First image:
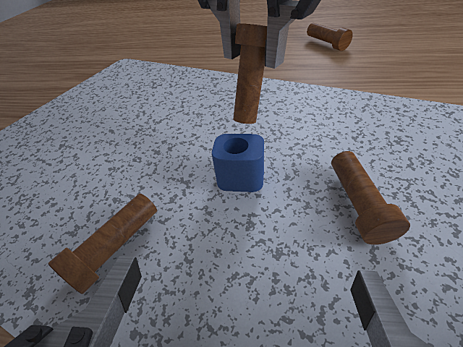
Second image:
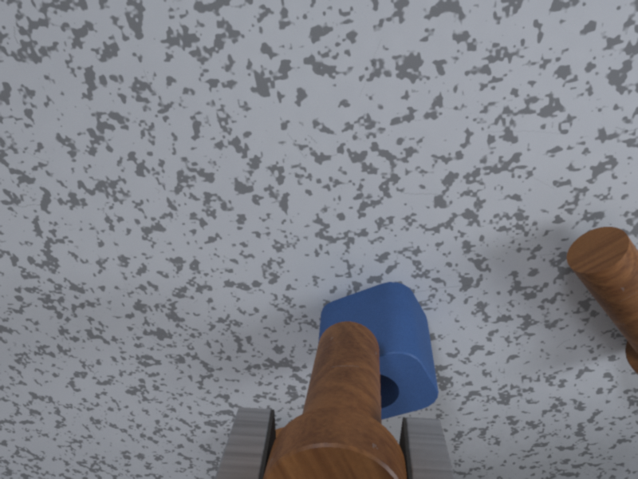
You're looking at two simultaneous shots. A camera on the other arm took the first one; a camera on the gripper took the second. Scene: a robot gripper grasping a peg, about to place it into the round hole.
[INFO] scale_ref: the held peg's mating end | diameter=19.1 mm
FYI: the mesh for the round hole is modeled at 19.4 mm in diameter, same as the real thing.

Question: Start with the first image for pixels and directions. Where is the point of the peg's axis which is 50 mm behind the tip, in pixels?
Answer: (253, 54)
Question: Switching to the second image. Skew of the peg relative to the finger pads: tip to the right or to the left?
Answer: Right
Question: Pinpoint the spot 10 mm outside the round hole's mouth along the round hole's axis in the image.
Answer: (371, 416)
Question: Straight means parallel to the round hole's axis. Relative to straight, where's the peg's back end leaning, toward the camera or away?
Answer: It's leaning toward the camera.
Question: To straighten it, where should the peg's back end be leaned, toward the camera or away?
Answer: It should be leaned away from the camera.
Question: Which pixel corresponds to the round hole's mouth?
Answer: (371, 391)
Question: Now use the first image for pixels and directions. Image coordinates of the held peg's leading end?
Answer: (244, 120)
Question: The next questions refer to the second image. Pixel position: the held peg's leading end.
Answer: (348, 349)
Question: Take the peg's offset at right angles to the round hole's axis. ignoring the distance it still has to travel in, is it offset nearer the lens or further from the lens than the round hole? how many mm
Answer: nearer the lens, 25.8 mm
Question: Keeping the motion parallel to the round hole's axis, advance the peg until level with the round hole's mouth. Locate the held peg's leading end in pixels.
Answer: (348, 338)
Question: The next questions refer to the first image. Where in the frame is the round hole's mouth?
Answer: (235, 145)
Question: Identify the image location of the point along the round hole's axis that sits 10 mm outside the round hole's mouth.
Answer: (234, 135)
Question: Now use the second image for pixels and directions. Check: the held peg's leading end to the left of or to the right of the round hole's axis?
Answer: Left
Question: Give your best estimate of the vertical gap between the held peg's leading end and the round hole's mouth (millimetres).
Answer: 4.7 mm
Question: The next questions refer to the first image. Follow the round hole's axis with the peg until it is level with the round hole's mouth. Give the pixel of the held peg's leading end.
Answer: (244, 125)
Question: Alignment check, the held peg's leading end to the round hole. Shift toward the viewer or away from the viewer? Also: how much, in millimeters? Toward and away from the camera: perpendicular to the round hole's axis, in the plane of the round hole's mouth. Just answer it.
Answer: Toward, 25.5 mm
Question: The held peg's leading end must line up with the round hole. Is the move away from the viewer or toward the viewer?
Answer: Toward
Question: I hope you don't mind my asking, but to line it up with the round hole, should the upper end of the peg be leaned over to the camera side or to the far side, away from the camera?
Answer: Camera side
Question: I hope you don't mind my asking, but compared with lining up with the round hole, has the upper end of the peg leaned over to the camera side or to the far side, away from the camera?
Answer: Far side
